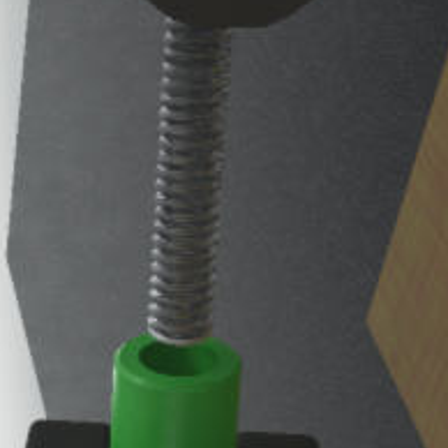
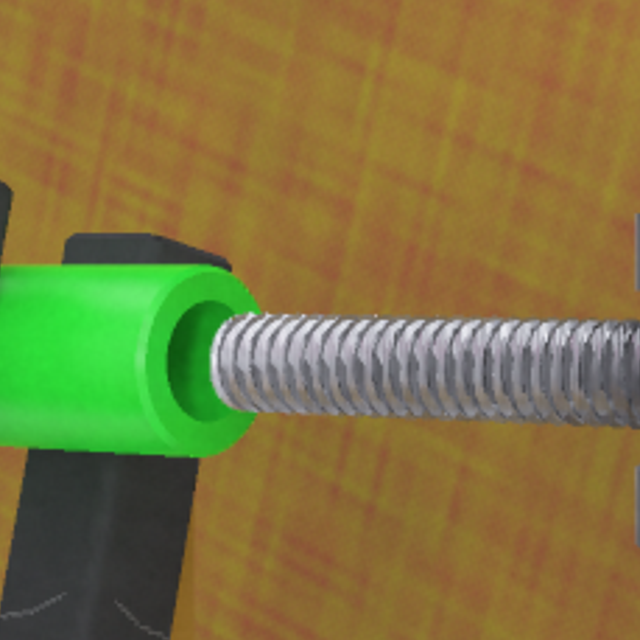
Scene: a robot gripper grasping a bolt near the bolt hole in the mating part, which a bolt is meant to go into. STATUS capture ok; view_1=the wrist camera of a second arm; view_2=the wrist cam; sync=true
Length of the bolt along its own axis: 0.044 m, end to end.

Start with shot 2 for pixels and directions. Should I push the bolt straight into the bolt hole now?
Yes. It's lined up and straight, so push it straight in.
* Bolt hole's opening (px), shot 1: [178, 357]
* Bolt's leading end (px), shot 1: [180, 332]
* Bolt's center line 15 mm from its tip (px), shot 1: [189, 175]
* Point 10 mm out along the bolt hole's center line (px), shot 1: [184, 255]
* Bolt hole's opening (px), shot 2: [209, 361]
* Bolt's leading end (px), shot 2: [240, 362]
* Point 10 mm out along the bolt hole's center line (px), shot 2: [337, 365]
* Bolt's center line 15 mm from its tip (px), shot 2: [438, 367]
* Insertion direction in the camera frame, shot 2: [-0.85, 0.00, 0.53]
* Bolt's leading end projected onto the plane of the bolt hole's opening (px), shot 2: [209, 361]
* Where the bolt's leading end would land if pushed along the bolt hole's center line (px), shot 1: [178, 357]
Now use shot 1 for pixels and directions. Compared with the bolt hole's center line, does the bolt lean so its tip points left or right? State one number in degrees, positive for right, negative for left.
0
